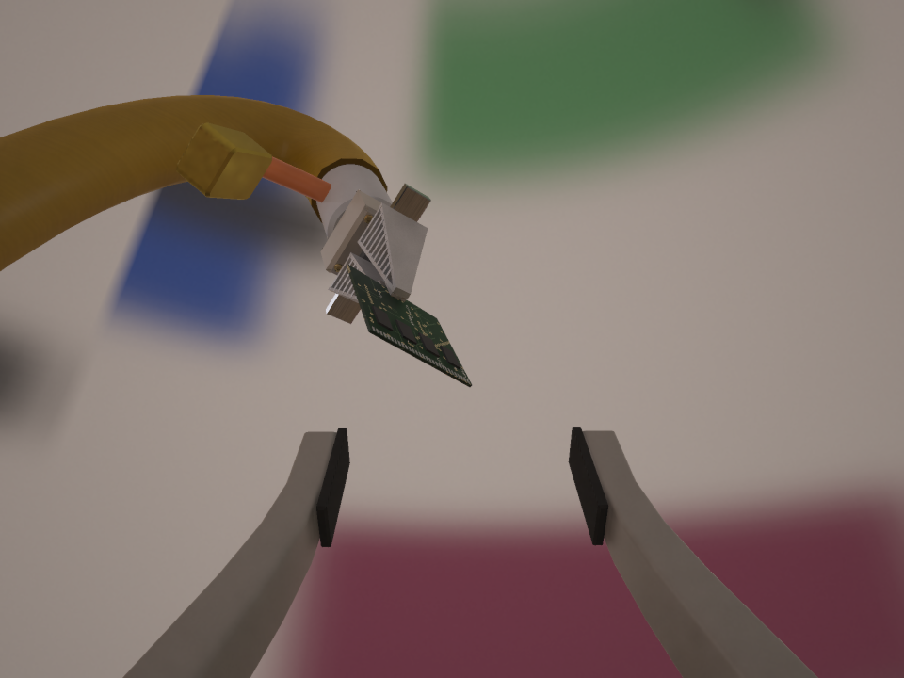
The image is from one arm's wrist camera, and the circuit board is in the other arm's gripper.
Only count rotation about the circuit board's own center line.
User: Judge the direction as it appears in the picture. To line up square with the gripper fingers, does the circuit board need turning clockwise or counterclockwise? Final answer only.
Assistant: counterclockwise

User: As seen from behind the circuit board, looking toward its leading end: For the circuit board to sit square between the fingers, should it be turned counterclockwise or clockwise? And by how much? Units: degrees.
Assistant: clockwise, 5.8°

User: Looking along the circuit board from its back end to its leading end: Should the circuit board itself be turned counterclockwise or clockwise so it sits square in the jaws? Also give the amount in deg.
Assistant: clockwise, 5.8°

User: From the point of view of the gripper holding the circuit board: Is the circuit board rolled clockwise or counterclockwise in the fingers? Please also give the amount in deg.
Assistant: counterclockwise, 5.8°
